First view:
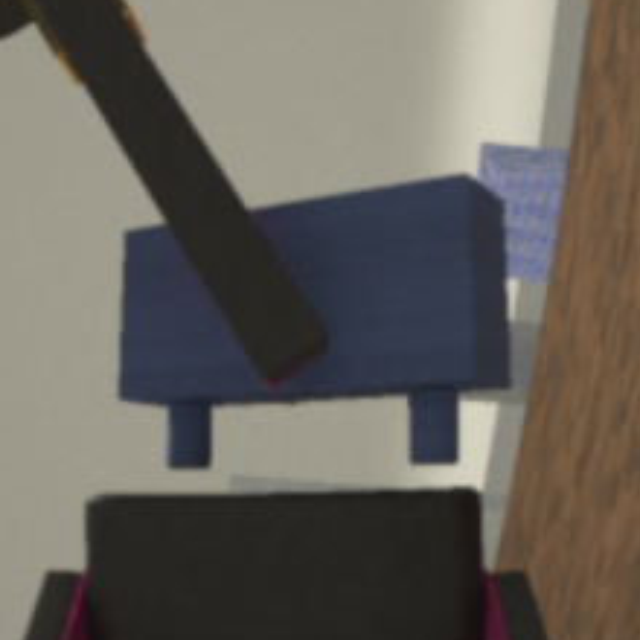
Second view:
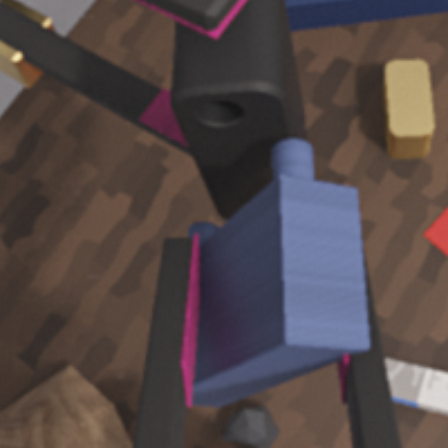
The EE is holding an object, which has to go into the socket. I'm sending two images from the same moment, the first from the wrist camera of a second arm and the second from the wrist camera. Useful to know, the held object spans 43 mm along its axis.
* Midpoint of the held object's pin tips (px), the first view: (303, 468)
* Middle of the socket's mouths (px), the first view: (282, 492)
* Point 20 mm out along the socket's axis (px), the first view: (279, 371)
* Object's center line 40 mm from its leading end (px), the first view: (303, 231)
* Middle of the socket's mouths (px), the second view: (238, 168)
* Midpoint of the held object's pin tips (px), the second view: (243, 191)
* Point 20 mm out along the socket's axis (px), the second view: (239, 252)
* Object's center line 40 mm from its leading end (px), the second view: (245, 368)
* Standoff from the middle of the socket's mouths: 4.0 mm
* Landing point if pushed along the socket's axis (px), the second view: (243, 175)
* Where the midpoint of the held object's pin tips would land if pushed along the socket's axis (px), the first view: (303, 492)
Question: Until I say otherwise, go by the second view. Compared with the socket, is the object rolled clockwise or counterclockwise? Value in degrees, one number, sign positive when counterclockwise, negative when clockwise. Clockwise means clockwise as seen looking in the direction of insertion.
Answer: -33
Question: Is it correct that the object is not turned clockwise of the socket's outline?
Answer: No
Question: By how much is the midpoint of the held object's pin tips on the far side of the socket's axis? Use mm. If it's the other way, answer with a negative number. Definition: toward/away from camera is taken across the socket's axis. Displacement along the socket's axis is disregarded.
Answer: 3.4
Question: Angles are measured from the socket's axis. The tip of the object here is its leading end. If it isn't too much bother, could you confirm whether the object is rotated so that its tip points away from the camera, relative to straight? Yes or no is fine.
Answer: No
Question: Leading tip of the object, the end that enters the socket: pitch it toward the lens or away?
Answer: Away
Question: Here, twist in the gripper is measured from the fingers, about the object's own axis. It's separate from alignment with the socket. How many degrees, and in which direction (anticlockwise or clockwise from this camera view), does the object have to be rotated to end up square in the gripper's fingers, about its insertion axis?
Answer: 26°, anticlockwise
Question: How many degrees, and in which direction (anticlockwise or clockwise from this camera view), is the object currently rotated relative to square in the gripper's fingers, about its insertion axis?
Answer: 26°, clockwise
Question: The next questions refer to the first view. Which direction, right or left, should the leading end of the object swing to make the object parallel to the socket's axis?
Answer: Right
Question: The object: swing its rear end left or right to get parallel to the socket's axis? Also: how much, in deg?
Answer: Left, 2 degrees
